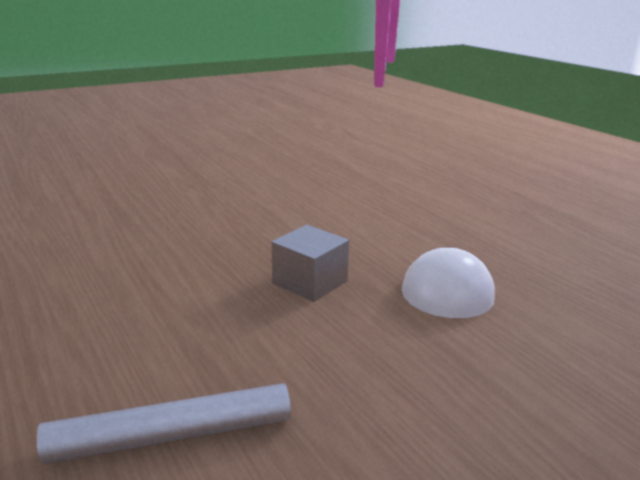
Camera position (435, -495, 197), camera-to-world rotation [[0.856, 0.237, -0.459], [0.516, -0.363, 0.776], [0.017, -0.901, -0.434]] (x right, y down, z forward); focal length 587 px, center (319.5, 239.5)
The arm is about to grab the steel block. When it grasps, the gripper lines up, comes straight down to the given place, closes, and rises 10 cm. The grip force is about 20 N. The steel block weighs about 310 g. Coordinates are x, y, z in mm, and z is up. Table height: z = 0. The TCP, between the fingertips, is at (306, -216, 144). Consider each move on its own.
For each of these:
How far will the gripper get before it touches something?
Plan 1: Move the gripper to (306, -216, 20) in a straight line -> All the way
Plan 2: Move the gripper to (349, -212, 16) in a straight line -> About 124 mm
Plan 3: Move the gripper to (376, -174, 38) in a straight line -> All the way
